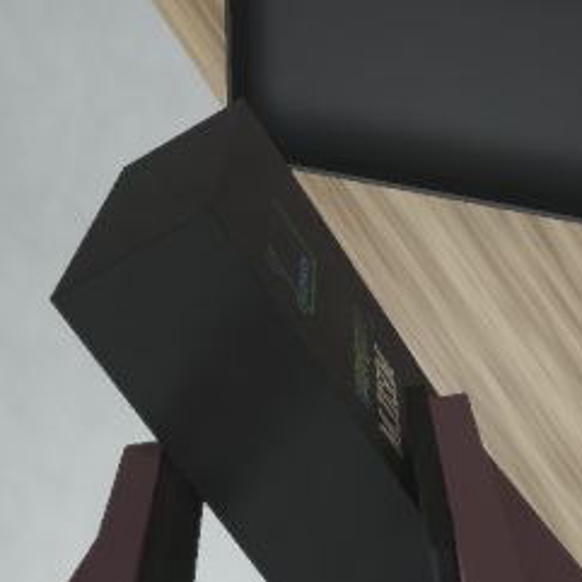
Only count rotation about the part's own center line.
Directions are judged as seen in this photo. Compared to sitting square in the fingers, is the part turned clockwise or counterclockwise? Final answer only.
counterclockwise

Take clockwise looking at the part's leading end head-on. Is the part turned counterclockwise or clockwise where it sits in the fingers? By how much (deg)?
clockwise, 23°
